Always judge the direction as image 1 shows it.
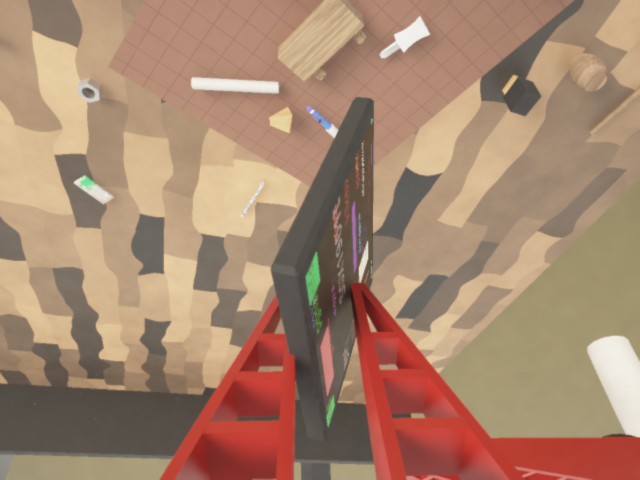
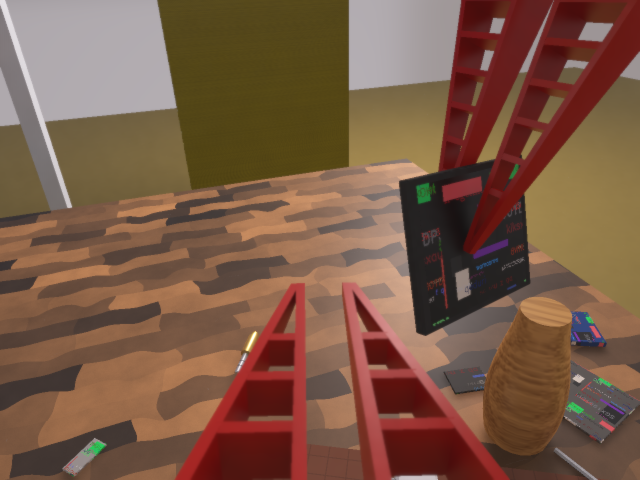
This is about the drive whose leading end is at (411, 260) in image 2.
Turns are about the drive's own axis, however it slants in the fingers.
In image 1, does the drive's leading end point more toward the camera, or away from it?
Away

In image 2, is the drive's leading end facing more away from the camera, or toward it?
Toward

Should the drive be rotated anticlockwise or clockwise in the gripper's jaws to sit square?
Anticlockwise
